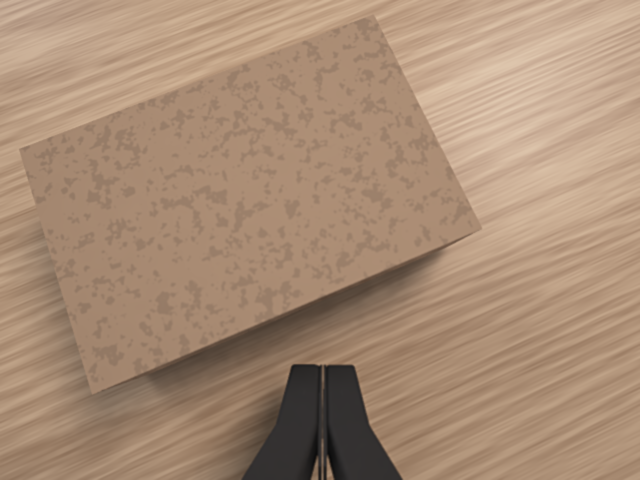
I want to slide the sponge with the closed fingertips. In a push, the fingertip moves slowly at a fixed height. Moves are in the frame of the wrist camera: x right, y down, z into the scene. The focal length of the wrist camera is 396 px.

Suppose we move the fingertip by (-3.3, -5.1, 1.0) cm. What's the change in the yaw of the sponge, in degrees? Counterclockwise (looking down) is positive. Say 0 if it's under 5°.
-28

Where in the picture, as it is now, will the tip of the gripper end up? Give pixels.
(214, 200)

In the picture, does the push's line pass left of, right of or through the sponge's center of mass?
Left of it
